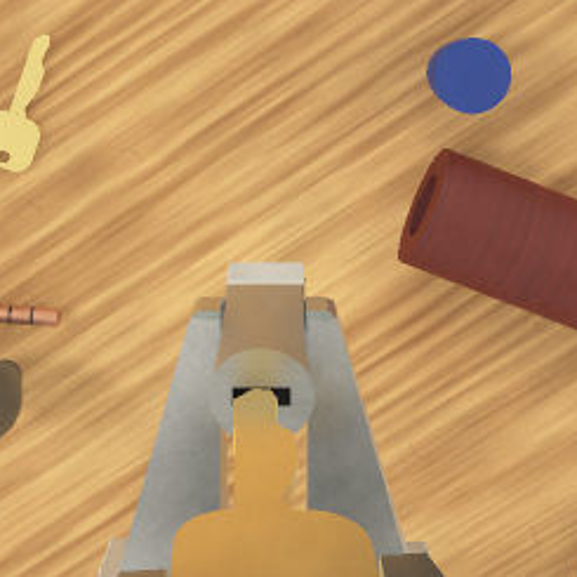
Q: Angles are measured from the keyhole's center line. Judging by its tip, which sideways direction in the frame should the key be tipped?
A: Right
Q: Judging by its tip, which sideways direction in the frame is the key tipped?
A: Left
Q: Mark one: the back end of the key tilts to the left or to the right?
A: right
